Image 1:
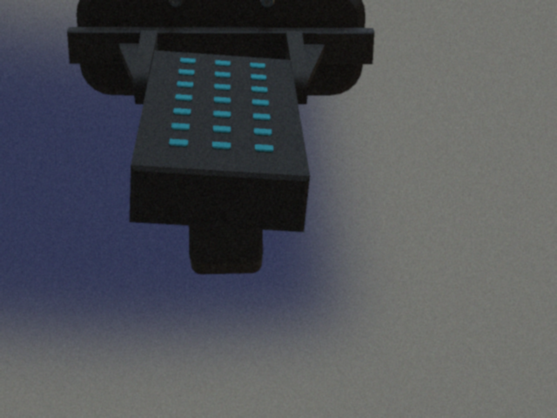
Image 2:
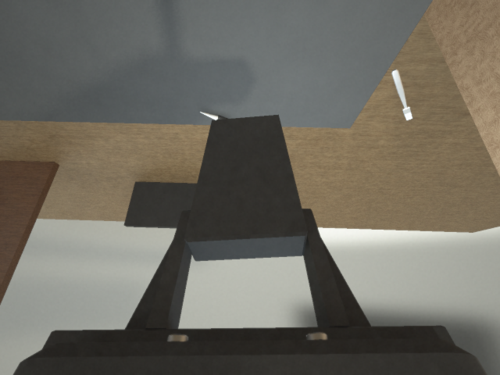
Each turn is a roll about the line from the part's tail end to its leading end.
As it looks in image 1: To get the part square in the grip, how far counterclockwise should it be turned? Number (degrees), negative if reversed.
4
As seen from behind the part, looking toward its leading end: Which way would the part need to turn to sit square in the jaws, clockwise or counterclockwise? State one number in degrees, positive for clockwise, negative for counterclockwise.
4
